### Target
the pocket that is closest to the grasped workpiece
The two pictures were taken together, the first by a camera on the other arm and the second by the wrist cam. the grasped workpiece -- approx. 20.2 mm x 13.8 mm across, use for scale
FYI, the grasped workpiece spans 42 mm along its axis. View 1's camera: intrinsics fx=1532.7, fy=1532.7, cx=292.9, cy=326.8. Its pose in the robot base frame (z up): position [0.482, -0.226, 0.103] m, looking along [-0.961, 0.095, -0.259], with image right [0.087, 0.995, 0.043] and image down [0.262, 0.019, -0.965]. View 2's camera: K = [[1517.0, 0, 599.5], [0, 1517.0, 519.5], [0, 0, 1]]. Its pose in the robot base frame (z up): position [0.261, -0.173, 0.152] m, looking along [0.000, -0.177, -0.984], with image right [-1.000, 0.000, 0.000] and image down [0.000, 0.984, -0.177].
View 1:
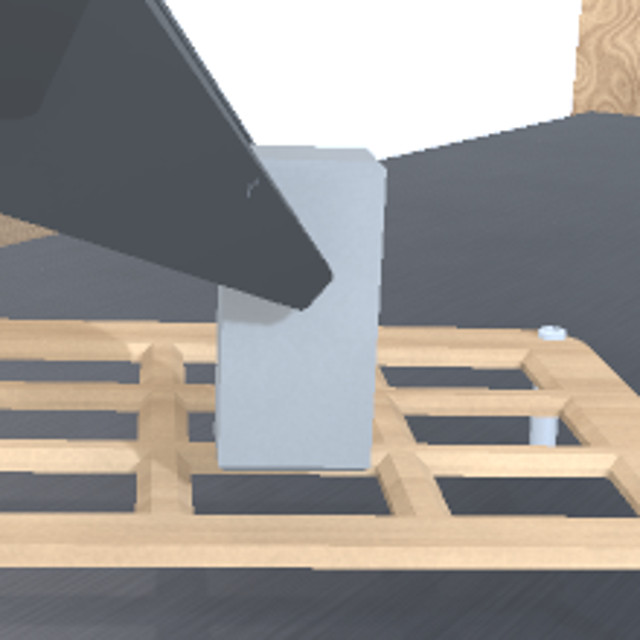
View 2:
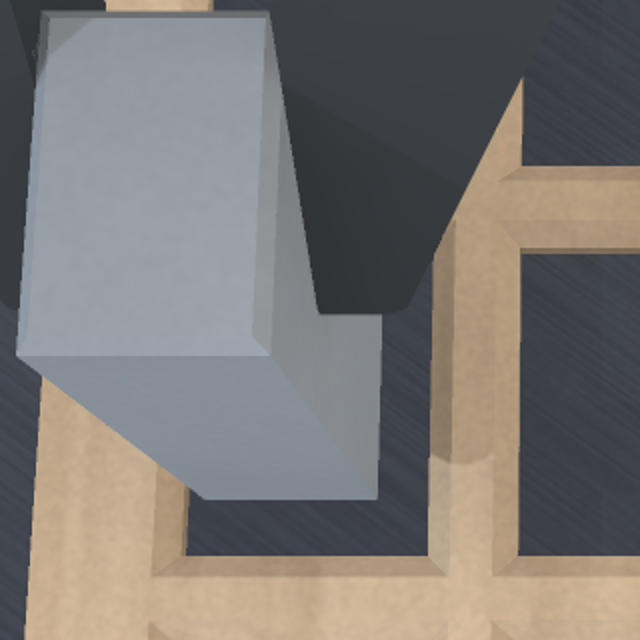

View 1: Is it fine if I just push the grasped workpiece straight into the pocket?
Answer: Yes. It's lined up and straight, so guide it straight in.
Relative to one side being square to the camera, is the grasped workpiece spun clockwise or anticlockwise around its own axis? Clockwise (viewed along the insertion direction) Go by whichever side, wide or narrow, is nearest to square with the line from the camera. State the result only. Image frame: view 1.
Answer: anticlockwise
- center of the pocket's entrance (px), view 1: (290, 481)
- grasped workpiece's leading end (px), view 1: (290, 455)
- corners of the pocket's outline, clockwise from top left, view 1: (190, 454), (377, 456), (399, 510), (193, 508)
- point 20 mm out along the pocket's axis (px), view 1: (296, 340)
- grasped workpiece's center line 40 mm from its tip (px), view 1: (301, 165)
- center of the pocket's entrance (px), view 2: (306, 394)
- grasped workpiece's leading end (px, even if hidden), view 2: (297, 380)
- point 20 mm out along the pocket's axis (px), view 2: (253, 322)
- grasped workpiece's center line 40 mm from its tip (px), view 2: (157, 185)
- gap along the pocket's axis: 0.4 cm
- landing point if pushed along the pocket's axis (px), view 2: (306, 392)
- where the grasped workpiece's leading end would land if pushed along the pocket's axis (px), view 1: (288, 481)
